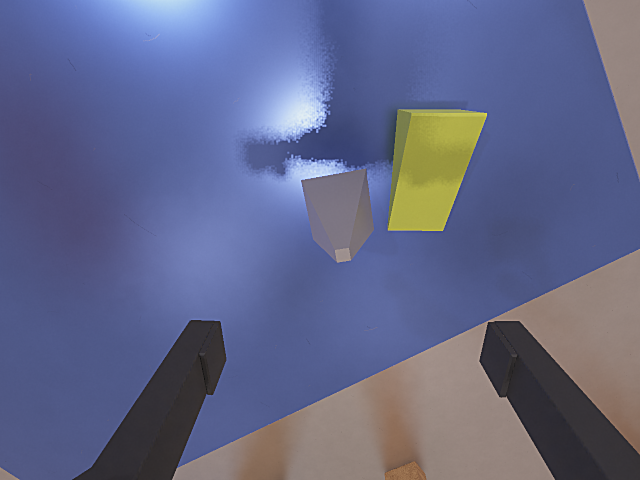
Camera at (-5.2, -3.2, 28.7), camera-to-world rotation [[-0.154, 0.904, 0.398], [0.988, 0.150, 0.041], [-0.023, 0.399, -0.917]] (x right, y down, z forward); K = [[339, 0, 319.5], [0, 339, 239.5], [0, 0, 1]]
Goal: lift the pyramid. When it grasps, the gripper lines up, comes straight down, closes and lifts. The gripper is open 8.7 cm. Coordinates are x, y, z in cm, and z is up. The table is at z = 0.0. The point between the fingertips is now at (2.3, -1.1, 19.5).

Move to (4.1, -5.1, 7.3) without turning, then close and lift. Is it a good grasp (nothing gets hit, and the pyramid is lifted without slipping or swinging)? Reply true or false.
false

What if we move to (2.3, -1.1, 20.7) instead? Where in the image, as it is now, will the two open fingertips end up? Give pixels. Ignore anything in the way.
(213, 364) and (498, 366)
